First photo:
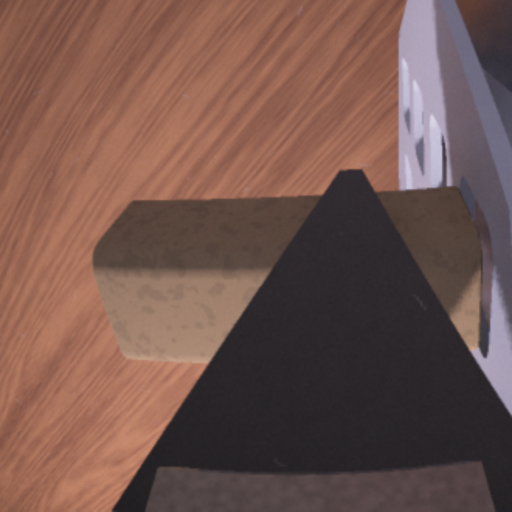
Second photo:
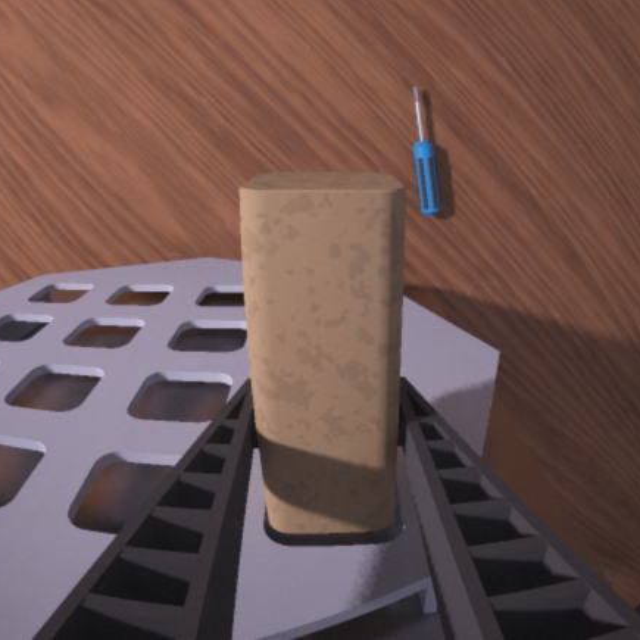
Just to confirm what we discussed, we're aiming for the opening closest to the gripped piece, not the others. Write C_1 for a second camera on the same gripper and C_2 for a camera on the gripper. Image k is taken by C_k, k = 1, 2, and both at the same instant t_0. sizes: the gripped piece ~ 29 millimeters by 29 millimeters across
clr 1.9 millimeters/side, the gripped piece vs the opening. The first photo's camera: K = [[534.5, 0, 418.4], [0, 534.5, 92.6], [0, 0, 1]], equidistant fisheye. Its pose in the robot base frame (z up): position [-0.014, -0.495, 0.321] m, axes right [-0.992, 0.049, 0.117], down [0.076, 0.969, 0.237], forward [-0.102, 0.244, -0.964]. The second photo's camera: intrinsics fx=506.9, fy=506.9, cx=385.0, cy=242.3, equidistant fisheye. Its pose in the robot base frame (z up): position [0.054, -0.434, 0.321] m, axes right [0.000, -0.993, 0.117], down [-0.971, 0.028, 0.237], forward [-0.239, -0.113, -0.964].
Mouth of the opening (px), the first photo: (473, 265)
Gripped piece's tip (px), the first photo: (467, 265)
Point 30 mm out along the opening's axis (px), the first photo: (330, 276)
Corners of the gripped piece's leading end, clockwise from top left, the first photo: (455, 180), (483, 241), (479, 356), (455, 283)
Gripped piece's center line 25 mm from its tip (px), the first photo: (349, 275)
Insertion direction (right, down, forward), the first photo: [0.99, -0.05, 0.11]
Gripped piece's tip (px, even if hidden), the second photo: (330, 492)
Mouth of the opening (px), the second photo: (332, 498)
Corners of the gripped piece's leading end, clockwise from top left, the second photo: (276, 458), (381, 456), (395, 529), (269, 533)
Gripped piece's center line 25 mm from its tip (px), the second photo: (326, 409)
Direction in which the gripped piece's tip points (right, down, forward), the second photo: [-0.02, 0.97, 0.24]
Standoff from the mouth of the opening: 1.1 mm
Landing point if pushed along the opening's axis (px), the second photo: (330, 495)
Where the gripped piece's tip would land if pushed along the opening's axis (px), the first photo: (472, 265)
